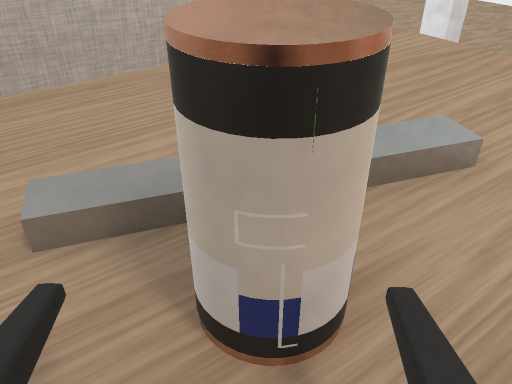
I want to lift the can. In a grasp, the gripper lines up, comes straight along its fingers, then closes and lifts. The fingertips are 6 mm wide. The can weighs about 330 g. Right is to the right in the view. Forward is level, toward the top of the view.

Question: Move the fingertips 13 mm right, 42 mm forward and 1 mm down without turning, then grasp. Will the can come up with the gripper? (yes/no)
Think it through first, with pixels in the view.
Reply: Open fingertips: (145, 203) and (394, 205)
Their height above the table: 60 mm
Way in: clear.
The fingers overlap it by 23 mm from their tips.
Width at the pads: 62 mm
Once gripped, the pads press on it about 20° from head-on.
Weight: about 330 g
Center of mass: (273, 187)
The pads can hold that.
Answer: yes
